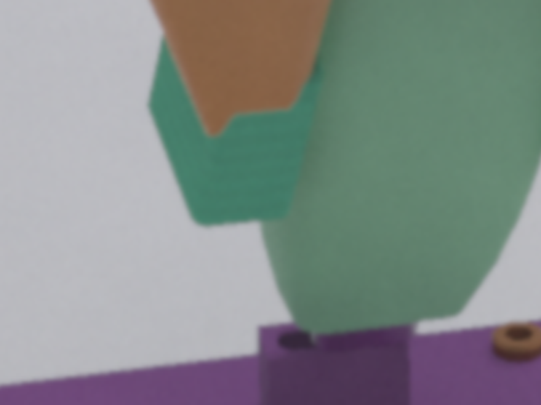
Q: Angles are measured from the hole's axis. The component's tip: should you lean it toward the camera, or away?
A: toward
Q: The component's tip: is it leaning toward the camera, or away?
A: away
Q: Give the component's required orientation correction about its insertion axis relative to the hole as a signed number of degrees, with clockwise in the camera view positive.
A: 9°
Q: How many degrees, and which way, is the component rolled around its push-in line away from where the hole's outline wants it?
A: 9° counterclockwise.
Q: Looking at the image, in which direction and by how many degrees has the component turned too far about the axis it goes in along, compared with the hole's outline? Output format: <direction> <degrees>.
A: counterclockwise 9
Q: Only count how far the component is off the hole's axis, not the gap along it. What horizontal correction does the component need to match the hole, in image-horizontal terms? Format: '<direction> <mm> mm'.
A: left 3.2 mm
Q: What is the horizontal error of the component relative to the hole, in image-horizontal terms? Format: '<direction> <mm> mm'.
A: right 3.2 mm
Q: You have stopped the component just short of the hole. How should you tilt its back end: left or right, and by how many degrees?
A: Left, 9°
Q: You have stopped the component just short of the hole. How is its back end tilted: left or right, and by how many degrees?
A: Right, 9°
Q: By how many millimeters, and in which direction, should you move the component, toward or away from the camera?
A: 2.2 mm away from the camera
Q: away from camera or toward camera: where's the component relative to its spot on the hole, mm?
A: toward camera, 2.2 mm
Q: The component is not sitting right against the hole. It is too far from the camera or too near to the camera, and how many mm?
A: Too near to the camera, by 2.2 mm.
